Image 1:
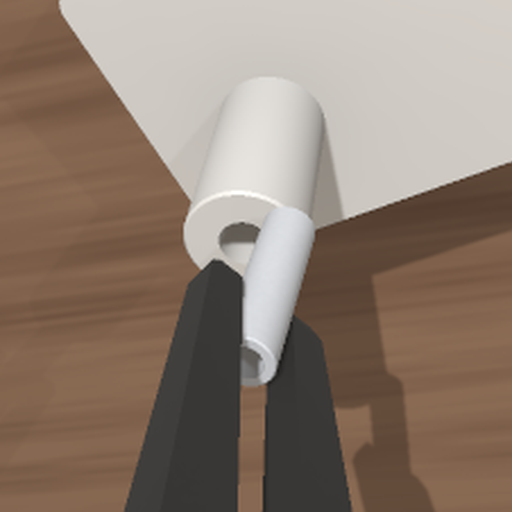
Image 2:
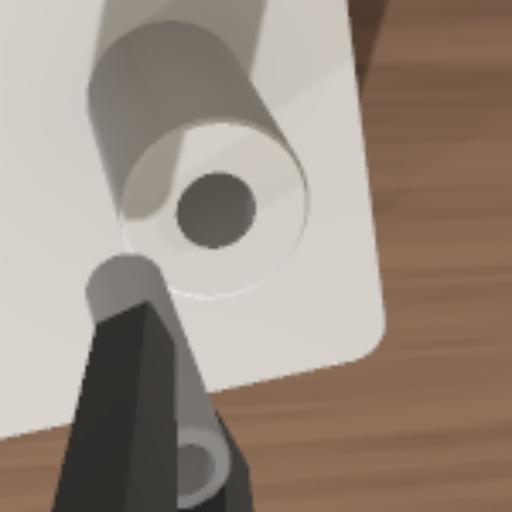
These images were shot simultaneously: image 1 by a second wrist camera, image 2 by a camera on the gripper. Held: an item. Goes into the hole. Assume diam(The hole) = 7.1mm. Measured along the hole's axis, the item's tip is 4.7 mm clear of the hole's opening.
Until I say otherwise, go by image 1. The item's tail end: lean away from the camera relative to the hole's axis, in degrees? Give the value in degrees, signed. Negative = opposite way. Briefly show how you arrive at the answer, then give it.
Tip at (289, 229)
20 mm back along its center line: (252, 341)
If it were straight, that would be at (267, 352)
The difference has a component of 6.7 px toward the camera
At about 6.68 px/mm, that's 6.7 / 6.68 = 1.0 mm
Its tail end leans asin(1.0 / 20) = 3° that way, so its tip points away from the camera
=> -3
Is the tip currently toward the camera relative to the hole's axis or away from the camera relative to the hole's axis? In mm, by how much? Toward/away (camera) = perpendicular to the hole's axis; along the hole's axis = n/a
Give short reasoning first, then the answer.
Image 1: tip at (289, 229), hole at (244, 243)
Image 2: tip at (124, 289), hole at (216, 210)
Let g be the gap along the axis, d the offset away from image 1's camera, and s the offset to the right in image 1
s ≈ 5.3 mm
In image 1 it looks -3.0 mm out along the axis: 0.67 g + 0.74 d - 0.02 s = -3.0
In image 2 it looks 2.7 mm out along the axis: 0.45 g - 0.54 d - 0.71 s = 2.7
Solving: g = 4.6 mm, d = -8.1 mm
=> Toward, 8.1 mm
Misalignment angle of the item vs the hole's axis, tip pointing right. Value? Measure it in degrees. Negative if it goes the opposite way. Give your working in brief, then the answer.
Tip at (289, 229)
20 mm back along its center line: (252, 341)
If it were straight, that would be at (267, 352)
The difference has a component of 17.4 px left
At about 9.2 px/mm, that's 17.4 / 9.2 = 1.9 mm
Its tail end leans asin(1.9 / 20) = 5° that way, so its tip points right
=> 5
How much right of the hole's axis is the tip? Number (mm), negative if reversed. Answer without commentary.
5.3
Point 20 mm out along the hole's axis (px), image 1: (217, 360)
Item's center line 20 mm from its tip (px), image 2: (175, 441)
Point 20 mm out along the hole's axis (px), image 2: (265, 323)
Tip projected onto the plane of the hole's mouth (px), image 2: (118, 263)
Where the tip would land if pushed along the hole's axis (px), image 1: (293, 205)
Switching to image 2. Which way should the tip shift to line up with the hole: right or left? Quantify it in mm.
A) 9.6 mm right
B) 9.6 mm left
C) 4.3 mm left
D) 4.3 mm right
A
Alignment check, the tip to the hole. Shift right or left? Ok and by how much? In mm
Right, 9.6 mm
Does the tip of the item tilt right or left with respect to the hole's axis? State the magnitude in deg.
Left, 1°
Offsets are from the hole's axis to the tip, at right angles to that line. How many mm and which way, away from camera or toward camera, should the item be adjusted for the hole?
1.4 mm toward the camera.
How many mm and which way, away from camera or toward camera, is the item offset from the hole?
1.4 mm away from the camera.
